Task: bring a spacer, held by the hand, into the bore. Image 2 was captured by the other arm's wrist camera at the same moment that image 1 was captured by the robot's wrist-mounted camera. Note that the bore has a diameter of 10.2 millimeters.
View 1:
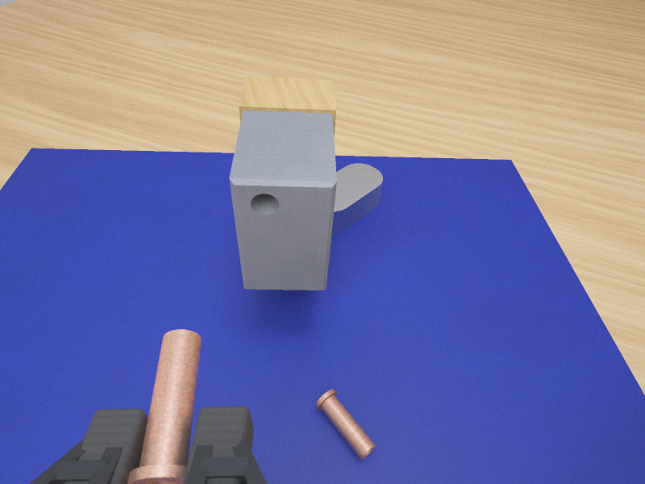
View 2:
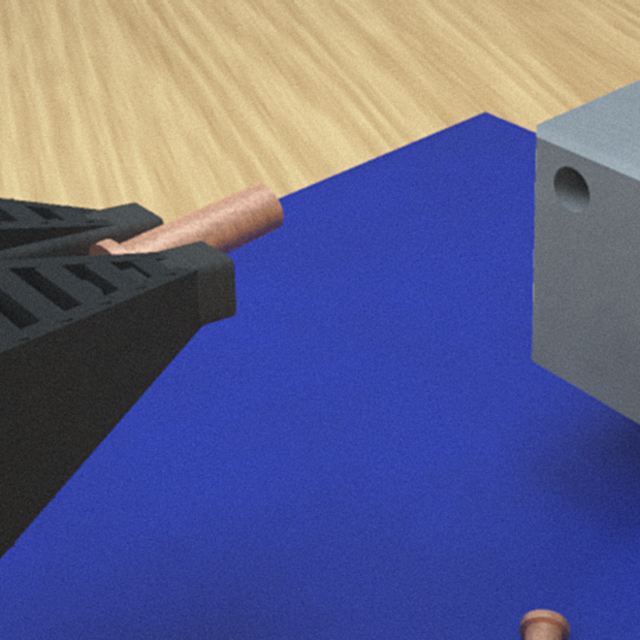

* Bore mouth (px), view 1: [264, 204]
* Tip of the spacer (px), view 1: [182, 339]
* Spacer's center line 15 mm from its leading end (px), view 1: [172, 404]
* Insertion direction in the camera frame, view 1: [-0.02, -0.73, 0.68]
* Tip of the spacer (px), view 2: [267, 206]
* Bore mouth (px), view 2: [571, 189]
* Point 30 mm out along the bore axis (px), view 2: [468, 241]
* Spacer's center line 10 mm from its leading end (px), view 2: [219, 228]
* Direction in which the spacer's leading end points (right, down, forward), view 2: [0.63, -0.45, 0.64]
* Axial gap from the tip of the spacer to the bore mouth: 64.4 mm
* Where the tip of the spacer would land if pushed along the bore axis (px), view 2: [526, 99]
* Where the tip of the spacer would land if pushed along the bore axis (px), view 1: [222, 167]
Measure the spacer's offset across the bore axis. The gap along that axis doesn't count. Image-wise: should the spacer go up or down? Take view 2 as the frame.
Down
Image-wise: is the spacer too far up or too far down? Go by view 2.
Too far up
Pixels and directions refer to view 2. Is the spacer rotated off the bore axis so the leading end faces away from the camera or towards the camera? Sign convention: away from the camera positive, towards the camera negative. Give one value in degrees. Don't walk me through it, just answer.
3
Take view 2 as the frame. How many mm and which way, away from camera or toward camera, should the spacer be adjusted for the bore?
1.5 mm toward the camera.
